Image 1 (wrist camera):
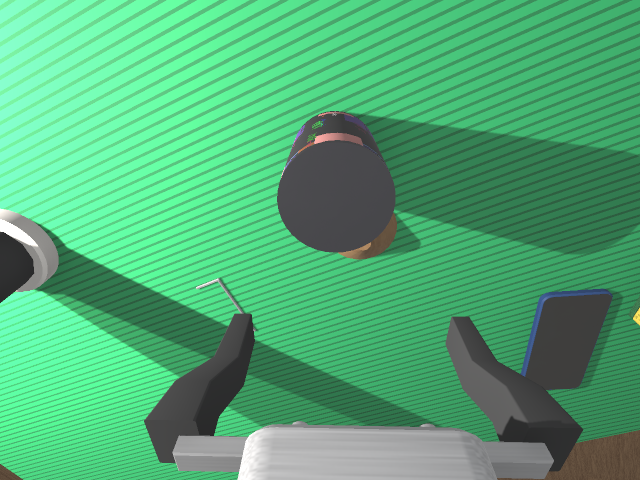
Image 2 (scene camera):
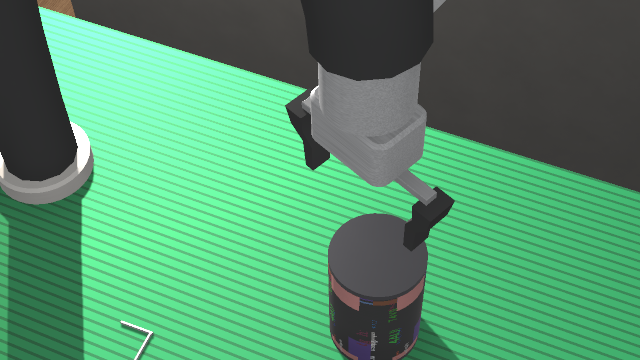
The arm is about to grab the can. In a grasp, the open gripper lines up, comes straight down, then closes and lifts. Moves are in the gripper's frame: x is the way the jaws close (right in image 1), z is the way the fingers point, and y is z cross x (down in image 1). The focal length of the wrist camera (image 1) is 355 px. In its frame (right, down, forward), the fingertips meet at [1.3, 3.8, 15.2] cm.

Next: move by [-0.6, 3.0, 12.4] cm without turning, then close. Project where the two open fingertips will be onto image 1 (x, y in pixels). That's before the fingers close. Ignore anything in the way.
[279, 245] and [387, 246]

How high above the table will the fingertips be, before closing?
7.8 cm

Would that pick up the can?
No.

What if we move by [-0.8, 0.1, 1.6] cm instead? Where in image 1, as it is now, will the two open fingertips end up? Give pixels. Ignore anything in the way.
[242, 306] and [420, 308]

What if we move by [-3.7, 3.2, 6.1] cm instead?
[217, 298] and [349, 299]

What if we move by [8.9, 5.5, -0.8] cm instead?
[446, 428] and [622, 432]

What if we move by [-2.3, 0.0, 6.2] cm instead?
[234, 252] and [376, 254]

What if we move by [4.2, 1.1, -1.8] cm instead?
[353, 380] and [565, 384]

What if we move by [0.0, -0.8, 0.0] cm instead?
[251, 313] and [451, 316]

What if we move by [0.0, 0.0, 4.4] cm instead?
[268, 270] and [424, 272]
